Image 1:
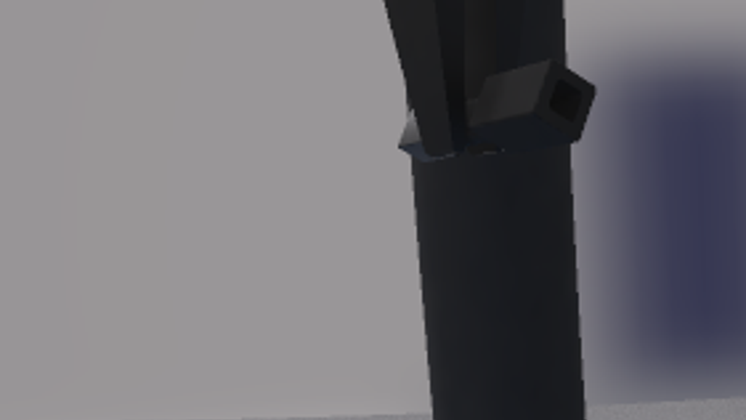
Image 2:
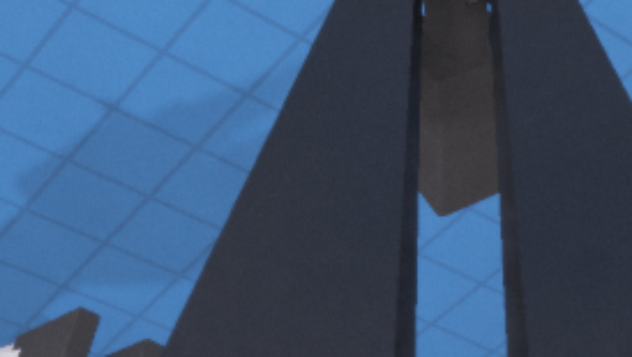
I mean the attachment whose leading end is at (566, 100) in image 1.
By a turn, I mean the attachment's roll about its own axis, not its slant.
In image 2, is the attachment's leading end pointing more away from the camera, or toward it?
away
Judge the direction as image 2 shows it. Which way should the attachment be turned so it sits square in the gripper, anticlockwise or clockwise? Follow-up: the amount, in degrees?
clockwise, 29 degrees
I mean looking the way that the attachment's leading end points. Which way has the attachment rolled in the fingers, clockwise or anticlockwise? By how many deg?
anticlockwise, 29 degrees
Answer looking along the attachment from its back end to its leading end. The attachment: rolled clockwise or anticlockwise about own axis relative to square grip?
anticlockwise
